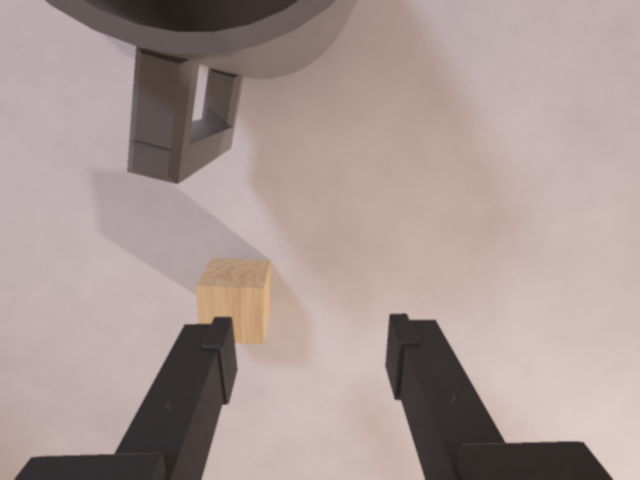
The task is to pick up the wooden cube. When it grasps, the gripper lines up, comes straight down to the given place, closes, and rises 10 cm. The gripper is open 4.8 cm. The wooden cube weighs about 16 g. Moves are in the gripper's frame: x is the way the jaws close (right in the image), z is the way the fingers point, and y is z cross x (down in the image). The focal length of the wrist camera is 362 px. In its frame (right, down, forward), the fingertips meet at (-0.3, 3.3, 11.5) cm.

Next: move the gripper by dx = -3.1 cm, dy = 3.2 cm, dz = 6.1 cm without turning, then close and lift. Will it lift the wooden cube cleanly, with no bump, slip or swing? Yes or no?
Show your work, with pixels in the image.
Open fingertips: (201, 321) and (297, 319)
Their height above the table: 1.7 cm
Way in: clear.
The fingers overlap it by 1.3 cm from their tips.
Width at the pads: 3.0 cm
Once gripped, the pads press on it head-on.
Weight: about 16 g
Center of mass: (236, 299), 1.1 cm horizontally from the middle of where it's gripped
The pads can hold that.
Answer: Yes

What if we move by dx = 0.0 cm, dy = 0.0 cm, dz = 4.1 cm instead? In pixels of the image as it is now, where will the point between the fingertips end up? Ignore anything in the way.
(310, 280)

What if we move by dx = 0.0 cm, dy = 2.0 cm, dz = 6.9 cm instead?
(310, 289)

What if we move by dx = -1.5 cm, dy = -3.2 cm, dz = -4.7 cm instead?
(220, 363)

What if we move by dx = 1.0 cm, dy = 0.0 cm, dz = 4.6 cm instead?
(333, 274)

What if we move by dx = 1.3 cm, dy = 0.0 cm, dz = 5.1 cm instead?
(339, 270)

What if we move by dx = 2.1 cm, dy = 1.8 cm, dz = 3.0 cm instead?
(362, 331)

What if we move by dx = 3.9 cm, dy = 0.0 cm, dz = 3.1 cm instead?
(408, 291)
